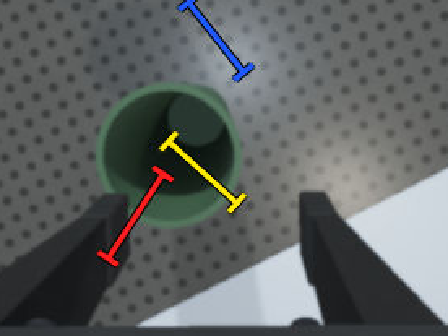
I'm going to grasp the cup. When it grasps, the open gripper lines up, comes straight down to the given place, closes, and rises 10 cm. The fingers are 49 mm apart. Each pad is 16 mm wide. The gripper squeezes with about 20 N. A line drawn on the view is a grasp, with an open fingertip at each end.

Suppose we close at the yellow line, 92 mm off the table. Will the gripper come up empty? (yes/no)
no
